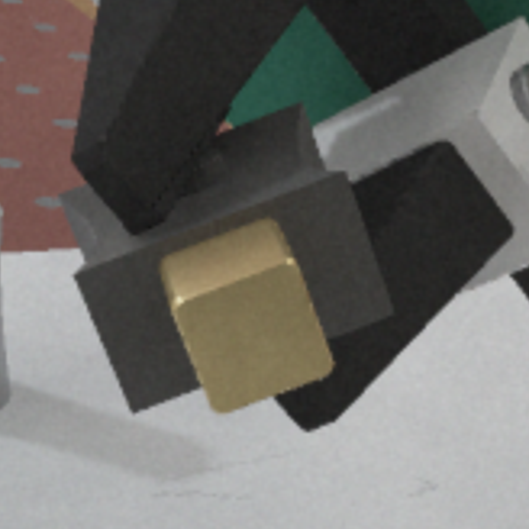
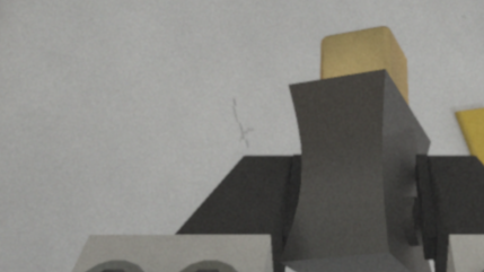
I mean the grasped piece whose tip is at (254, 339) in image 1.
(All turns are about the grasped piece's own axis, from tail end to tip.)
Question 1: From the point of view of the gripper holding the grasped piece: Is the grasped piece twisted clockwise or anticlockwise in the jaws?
anticlockwise
